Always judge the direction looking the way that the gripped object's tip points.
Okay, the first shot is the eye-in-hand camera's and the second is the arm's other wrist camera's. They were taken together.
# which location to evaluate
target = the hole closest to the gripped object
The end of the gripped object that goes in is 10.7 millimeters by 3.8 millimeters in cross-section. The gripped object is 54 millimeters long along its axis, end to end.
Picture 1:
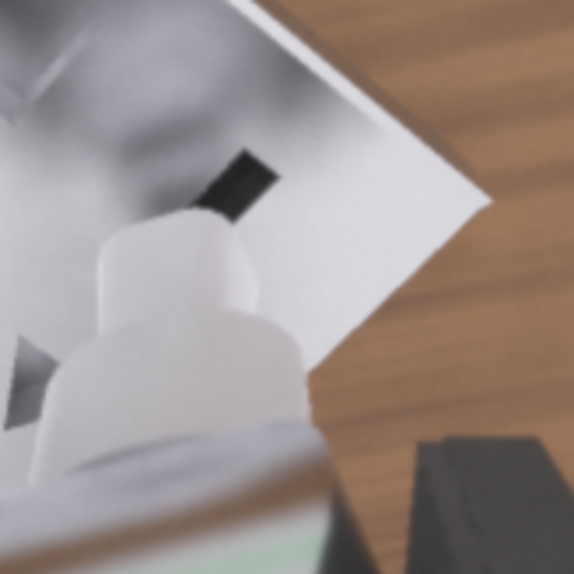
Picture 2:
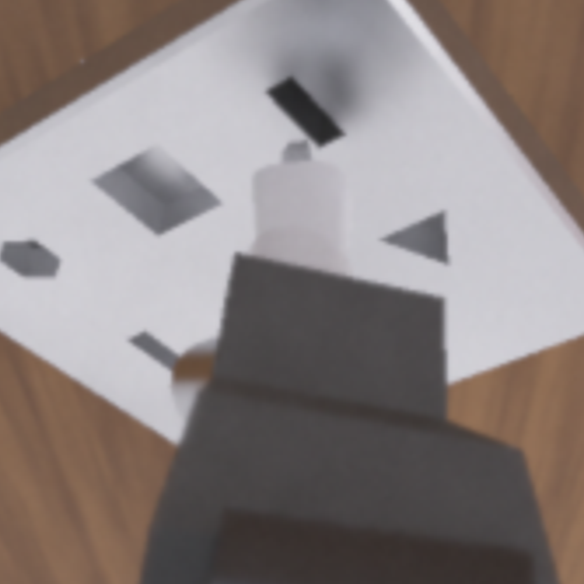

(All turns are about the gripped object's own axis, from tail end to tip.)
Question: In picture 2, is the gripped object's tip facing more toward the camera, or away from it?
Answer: away
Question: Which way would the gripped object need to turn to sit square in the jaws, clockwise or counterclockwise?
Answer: clockwise
